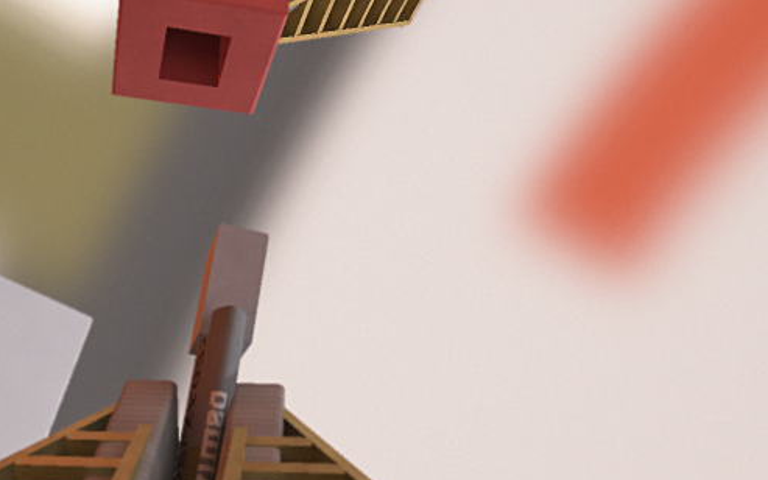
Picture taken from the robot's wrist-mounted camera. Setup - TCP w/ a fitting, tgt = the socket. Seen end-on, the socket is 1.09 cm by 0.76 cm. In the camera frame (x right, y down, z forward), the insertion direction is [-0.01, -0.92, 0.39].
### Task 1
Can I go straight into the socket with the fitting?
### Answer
No. Swing the fitting's rear end 7° to the right, pivoting on its tip. Move the fitting 6.8 mm to the left and 17.7 mm nearer to the camera. Then guide it straight in.

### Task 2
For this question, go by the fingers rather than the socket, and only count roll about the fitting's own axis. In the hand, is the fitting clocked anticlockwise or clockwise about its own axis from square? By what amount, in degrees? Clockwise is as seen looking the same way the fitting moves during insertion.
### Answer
14° clockwise

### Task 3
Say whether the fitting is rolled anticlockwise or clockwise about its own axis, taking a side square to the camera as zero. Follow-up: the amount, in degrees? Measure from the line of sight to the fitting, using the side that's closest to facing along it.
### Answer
7° clockwise

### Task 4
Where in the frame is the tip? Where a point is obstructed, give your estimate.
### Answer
[238, 242]

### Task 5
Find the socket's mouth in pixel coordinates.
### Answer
[193, 58]

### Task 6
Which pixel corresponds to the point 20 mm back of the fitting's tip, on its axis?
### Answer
[212, 385]

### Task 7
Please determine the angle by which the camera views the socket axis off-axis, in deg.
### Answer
55

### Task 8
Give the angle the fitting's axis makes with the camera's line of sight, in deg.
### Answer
66

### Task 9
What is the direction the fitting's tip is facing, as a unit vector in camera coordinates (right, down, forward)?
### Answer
[0.12, -0.90, 0.42]

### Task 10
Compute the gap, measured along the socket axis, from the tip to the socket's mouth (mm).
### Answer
16.4

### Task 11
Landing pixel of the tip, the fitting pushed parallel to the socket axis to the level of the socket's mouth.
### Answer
[241, 136]
